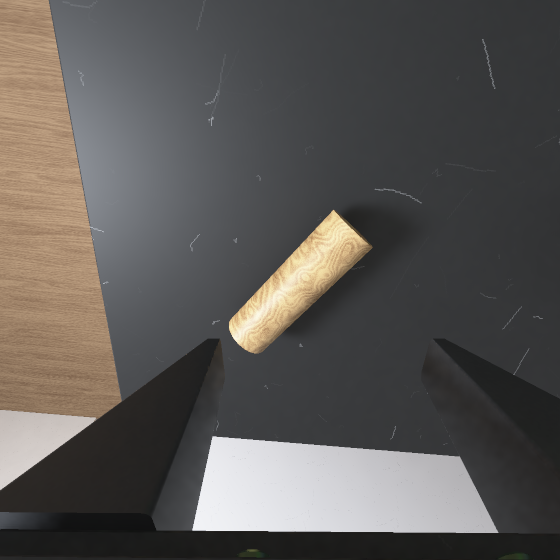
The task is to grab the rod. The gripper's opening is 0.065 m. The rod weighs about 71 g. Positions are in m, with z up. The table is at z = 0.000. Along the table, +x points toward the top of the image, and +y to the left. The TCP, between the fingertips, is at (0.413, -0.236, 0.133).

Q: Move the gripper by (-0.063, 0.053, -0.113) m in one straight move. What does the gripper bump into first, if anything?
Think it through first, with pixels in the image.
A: Path of the gripper's tip: (323, 358) to (230, 321)
Height above the table: 0.133 m to 0.020 m
After 0.121 m, a finger hits the rod at (281, 316).
Answer: The rod
